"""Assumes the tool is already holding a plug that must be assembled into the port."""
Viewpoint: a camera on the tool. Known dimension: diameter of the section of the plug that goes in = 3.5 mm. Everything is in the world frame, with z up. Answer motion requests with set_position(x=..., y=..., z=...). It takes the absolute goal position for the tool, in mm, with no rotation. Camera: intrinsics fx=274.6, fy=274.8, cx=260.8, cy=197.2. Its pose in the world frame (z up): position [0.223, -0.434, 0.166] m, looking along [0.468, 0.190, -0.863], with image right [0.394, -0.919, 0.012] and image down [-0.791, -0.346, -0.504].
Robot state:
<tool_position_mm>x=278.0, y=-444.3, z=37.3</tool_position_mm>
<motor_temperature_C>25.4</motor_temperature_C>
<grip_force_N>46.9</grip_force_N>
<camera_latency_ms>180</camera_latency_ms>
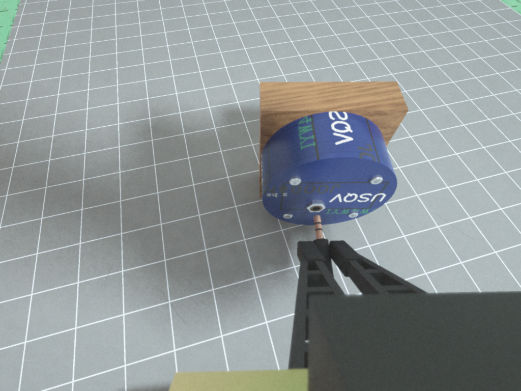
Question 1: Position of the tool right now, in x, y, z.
x=278.0, y=-444.3, z=37.3

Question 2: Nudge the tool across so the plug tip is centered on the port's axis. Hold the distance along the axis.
set_position(x=278.1, y=-444.5, z=37.3)

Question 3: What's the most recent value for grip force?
46.9 N
